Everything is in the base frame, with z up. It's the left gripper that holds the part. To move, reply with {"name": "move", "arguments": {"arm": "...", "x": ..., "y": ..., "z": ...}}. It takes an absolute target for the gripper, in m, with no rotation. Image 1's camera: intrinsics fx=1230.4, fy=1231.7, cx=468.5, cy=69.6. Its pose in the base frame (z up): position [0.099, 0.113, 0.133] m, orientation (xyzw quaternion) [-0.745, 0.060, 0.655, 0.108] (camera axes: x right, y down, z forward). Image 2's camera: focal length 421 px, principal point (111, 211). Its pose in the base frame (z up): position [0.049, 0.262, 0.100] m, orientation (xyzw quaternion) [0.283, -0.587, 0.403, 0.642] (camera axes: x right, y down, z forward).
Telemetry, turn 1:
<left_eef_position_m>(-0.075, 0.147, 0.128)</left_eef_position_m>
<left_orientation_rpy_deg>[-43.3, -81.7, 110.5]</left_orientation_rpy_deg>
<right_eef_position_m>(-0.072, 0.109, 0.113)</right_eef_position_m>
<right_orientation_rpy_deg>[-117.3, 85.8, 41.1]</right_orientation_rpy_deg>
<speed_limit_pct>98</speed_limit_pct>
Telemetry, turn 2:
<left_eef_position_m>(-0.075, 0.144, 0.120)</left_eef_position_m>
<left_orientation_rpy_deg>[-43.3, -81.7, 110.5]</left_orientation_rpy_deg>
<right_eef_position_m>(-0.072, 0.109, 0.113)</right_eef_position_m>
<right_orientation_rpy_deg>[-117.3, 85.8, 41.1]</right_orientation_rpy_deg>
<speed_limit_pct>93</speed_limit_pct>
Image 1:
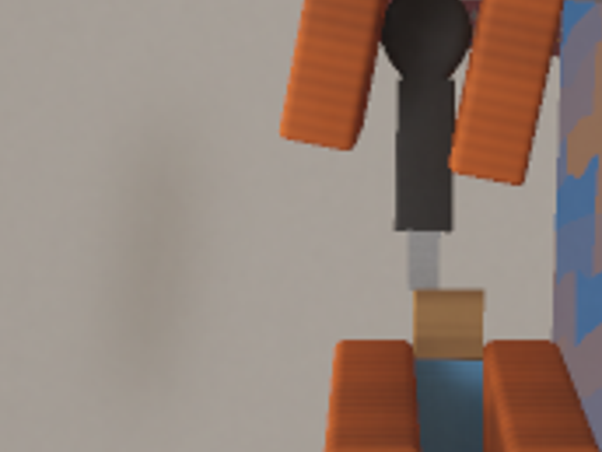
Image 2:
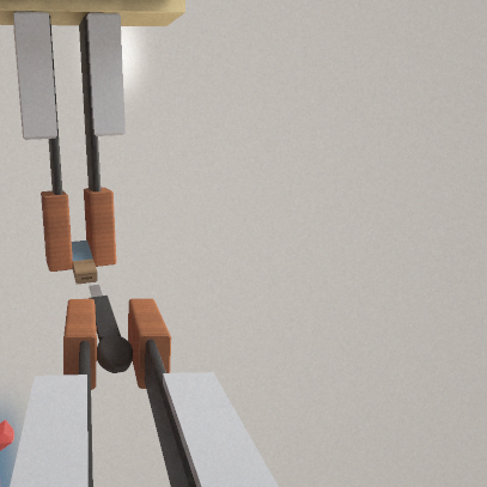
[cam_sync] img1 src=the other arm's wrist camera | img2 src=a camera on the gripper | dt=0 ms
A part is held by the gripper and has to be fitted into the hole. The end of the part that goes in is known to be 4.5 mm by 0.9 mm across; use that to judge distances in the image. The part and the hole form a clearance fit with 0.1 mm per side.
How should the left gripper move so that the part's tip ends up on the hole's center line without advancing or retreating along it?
{"name": "move", "arguments": {"arm": "left", "x": -0.070, "y": 0.144, "z": 0.117}}
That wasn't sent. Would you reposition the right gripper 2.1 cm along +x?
{"name": "move", "arguments": {"arm": "right", "x": -0.051, "y": 0.109, "z": 0.113}}
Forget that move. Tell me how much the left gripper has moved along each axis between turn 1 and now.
(0.000, -0.003, -0.008)
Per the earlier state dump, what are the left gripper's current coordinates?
(-0.075, 0.144, 0.120)
